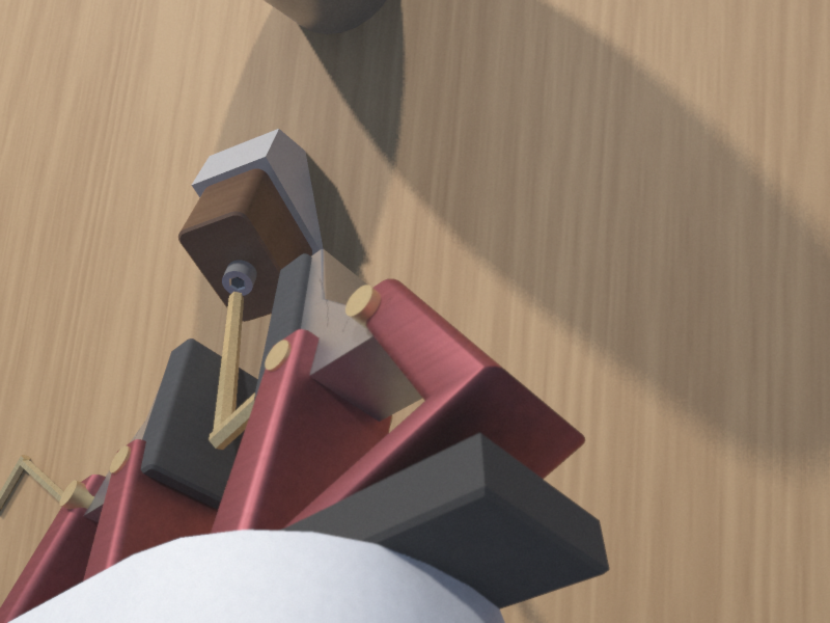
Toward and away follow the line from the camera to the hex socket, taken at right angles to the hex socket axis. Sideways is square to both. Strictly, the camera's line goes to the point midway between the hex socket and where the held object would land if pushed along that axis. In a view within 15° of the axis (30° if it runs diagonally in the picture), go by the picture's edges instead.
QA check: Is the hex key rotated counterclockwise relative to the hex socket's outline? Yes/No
Yes
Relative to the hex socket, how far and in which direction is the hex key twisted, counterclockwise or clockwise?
It's twisted 18° counterclockwise.
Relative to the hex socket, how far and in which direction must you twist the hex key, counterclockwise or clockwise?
Twist it 18° clockwise.
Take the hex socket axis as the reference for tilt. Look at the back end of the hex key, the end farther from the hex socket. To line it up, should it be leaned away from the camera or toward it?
Away
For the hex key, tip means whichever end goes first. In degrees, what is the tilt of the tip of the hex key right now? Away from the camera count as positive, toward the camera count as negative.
+16°
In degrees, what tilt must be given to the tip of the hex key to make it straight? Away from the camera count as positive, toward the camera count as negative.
-16°
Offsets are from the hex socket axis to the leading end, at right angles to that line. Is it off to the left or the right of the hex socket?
right
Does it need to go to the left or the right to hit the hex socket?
left
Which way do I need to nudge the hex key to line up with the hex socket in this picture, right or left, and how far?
Left, 1.0 mm
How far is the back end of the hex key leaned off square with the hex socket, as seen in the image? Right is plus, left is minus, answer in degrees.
7°
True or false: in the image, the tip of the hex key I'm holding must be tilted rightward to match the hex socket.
True
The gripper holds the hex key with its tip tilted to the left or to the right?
The tip is tilted to the left.
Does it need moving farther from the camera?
Yes.
